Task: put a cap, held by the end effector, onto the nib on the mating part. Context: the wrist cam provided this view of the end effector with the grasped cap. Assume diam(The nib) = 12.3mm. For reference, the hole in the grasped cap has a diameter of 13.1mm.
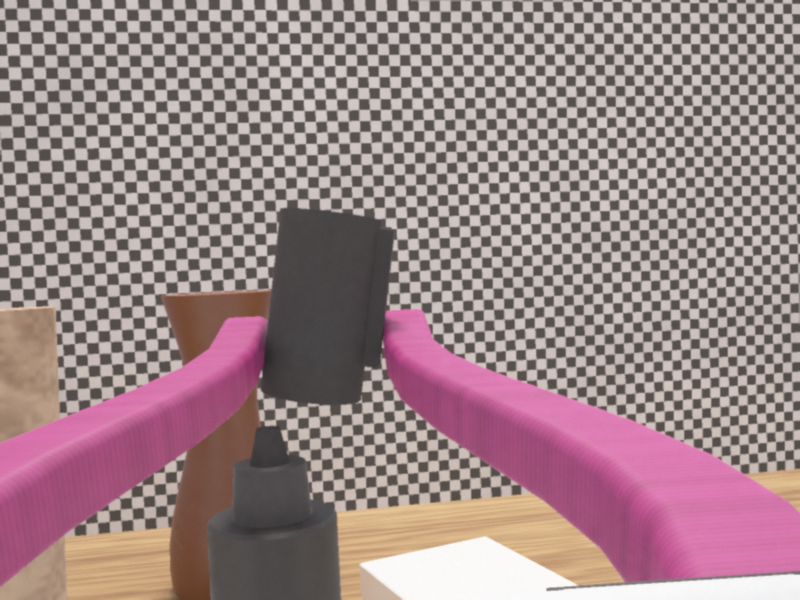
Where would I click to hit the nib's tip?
(268, 428)
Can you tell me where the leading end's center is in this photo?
(311, 395)
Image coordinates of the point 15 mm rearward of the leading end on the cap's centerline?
(321, 303)
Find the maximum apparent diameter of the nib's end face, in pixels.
24
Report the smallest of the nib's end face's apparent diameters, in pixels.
4
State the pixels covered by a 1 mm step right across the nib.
6.6
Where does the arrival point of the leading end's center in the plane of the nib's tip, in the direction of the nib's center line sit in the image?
(312, 419)
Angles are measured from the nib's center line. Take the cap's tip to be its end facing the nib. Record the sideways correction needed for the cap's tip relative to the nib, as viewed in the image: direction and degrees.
Right, 9°
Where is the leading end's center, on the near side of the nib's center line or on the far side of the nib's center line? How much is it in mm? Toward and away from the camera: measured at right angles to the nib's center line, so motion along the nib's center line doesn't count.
4 mm to the far side
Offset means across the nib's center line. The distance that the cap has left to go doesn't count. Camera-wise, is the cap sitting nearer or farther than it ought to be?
farther
